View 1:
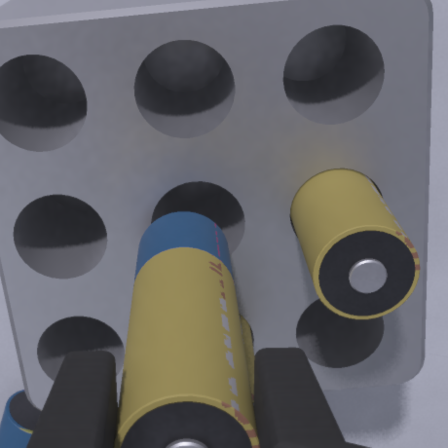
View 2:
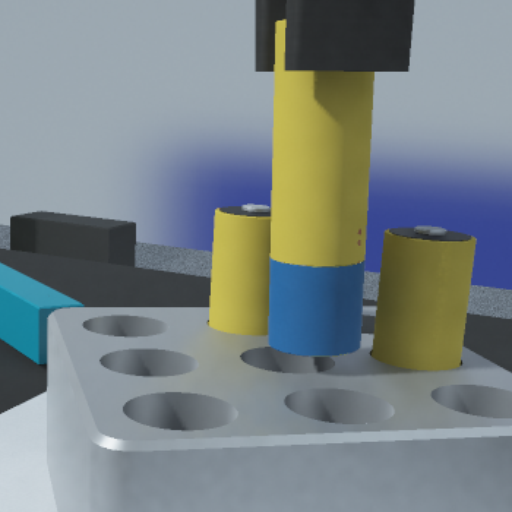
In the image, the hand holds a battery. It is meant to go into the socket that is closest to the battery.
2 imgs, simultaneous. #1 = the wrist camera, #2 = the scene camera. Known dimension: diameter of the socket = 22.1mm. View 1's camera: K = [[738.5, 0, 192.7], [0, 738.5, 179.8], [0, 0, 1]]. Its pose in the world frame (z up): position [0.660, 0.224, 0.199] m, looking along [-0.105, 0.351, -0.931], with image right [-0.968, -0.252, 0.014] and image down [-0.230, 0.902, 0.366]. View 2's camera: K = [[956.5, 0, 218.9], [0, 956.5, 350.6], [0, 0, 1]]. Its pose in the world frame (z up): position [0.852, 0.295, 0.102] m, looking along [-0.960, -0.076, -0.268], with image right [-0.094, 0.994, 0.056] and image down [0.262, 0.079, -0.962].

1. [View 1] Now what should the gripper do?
Tilt the battery's tail end 3 deg farther from the camera, pivoting on its leading end. Move the battery 3.6 mm right and 5.0 mm closer to the camera. Then guide it straight in.
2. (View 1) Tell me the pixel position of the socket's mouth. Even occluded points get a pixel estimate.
(198, 225)
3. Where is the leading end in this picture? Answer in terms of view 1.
(183, 253)
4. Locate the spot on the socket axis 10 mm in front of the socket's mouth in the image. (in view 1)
(199, 244)
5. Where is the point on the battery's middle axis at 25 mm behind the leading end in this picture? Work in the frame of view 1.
(184, 305)
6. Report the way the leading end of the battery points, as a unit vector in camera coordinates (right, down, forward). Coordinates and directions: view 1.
[-0.02, -0.32, 0.95]
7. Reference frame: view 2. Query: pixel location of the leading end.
(314, 345)
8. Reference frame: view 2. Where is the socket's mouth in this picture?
(287, 359)
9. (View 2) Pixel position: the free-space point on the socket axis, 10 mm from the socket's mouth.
(290, 317)
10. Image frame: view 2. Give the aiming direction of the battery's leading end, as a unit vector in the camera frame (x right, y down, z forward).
[-0.01, 0.96, 0.27]
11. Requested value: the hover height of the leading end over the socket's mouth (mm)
4.5
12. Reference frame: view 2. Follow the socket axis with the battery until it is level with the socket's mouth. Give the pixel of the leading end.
(312, 363)
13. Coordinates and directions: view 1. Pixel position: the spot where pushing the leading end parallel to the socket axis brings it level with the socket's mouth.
(183, 244)
